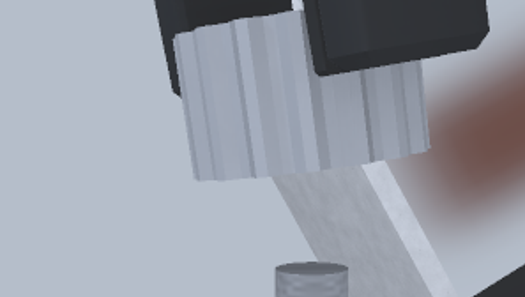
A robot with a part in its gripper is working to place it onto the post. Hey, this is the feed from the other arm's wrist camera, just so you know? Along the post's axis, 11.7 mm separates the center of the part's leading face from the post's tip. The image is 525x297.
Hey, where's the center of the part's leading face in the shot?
(311, 163)

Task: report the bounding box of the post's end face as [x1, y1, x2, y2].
[275, 262, 348, 274]

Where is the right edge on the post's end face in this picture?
(348, 268)

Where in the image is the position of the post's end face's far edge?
(311, 262)

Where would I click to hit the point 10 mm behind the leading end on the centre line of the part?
(300, 70)

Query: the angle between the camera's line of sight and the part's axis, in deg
86.5

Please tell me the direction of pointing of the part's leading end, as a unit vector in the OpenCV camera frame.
[0.13, 0.97, 0.18]

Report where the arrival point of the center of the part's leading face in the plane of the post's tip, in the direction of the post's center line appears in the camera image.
(311, 268)

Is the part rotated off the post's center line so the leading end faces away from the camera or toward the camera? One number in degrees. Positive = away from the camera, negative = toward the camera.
0.0

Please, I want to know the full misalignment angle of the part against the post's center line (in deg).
7.4
